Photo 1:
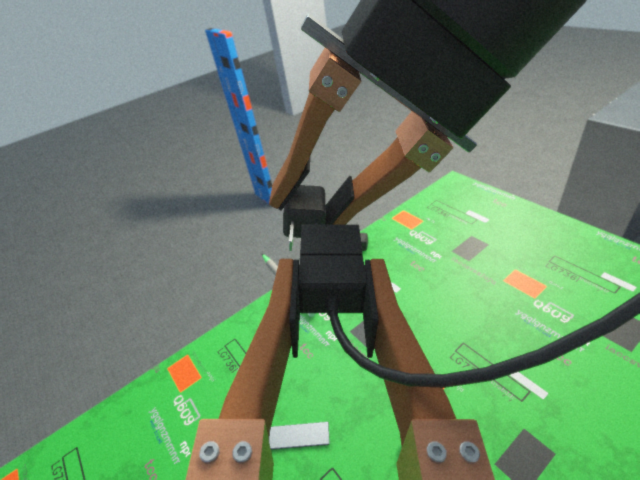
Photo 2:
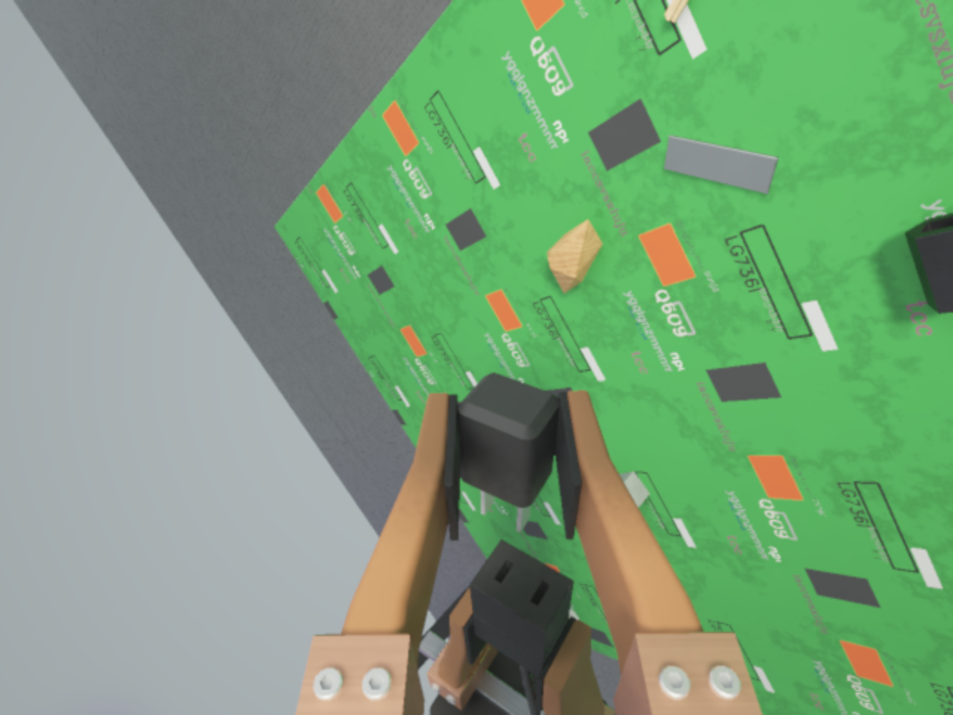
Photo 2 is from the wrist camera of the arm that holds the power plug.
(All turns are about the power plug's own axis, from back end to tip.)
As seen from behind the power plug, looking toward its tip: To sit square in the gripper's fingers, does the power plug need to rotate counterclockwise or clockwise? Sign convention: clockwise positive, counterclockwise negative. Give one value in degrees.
-30

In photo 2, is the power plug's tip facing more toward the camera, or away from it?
Away

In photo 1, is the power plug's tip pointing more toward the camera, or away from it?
Toward
